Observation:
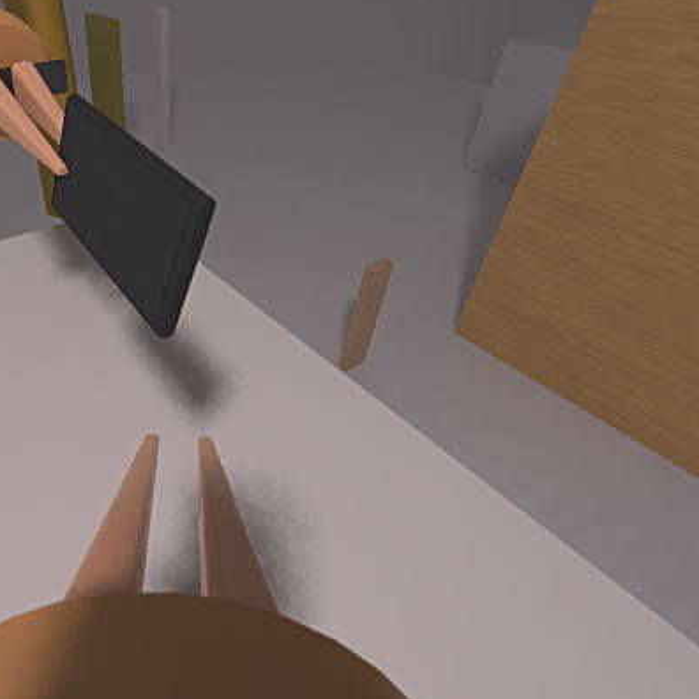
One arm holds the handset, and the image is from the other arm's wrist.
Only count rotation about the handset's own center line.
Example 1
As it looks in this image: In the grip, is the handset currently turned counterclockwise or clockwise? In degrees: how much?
Clockwise, 17°
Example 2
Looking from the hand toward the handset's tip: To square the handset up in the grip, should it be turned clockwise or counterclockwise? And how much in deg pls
Clockwise, 17°
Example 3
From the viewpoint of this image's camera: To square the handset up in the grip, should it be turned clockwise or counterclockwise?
Counterclockwise
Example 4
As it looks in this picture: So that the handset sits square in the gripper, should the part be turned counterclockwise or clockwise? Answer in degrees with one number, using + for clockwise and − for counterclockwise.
-17
